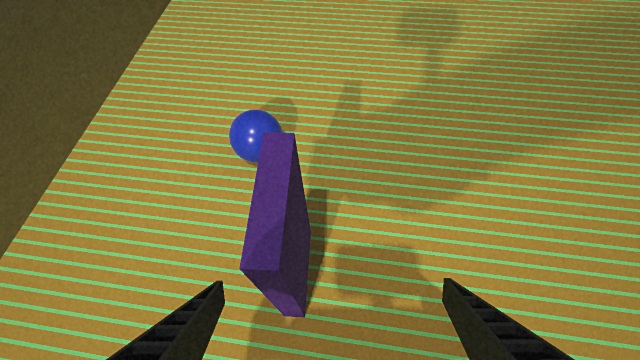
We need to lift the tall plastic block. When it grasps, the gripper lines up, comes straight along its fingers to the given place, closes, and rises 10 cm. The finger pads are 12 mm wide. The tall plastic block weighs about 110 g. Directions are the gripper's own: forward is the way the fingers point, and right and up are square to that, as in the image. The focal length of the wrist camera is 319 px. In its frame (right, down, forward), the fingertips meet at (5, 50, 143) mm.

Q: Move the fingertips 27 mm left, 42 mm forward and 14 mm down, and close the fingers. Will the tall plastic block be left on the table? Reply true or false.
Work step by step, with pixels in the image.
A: Open fingertips: (203, 271) and (369, 269)
Their height above the table: 57 mm
Way in: clear.
The fingers overlap it by 30 mm from their tips.
Width at the pads: 15 mm
Once gripped, the pads press on it head-on.
Weight: about 110 g
Center of mass: (288, 243)
The pads can hold that.
Answer: false
